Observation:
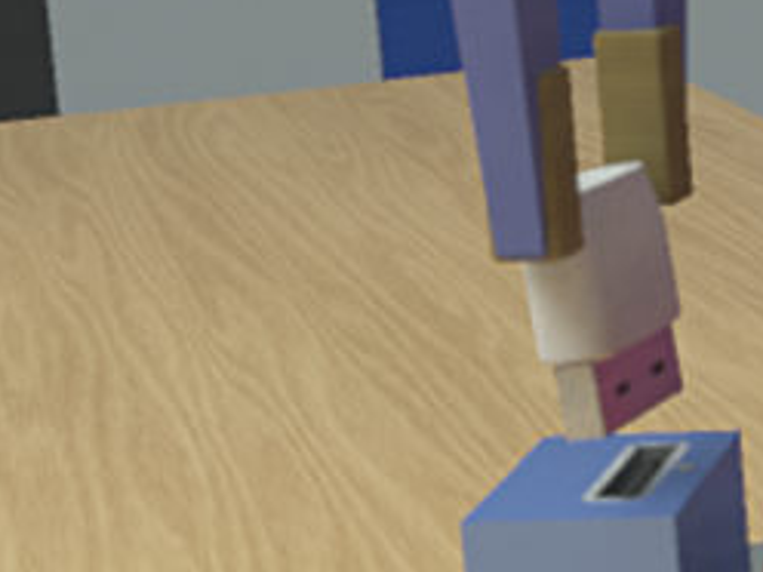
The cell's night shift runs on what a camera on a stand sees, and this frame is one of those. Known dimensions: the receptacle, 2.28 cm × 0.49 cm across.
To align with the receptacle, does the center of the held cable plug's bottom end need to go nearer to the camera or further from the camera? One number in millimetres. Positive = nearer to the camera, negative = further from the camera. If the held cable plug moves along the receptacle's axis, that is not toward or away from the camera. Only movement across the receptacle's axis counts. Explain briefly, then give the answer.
Bottom at (627, 416), receptacle at (637, 471)
Gap along the axis ≈ 7.3 mm
Pushed straight in, it lands at (633, 483)
Its miss has a component of 11.8 px nearer to the camera
Scale that way ≈ 2.24 px/mm
Offset = 11.8 / 2.24 = 5.3 mm
Final answer: -5.3

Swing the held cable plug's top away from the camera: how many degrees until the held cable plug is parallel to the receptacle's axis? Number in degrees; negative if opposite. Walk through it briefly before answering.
If it were straight, the held cable plug would be seen about 77° from end-on
It's seen about 80° from end-on
Its top leans 80 - 77 = 3° further from the camera, so its bottom points nearer to the camera
Final answer: -3

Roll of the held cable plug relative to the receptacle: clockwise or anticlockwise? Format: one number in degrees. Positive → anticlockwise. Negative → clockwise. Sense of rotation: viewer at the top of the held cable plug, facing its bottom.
-10

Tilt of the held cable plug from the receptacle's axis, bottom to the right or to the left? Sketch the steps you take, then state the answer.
Bottom at (627, 416)
20 mm back along its center line: (592, 230)
If it were straight, that would be at (611, 229)
The difference has a component of 18.6 px to the left
At about 9.56 px/mm, that's 18.6 / 9.56 = 1.9 mm
Its top leans asin(1.9 / 20) = 5° that way, so its bottom points to the right
Final answer: Right

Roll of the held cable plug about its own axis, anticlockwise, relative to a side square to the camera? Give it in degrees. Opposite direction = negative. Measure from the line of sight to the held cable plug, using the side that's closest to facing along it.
-24
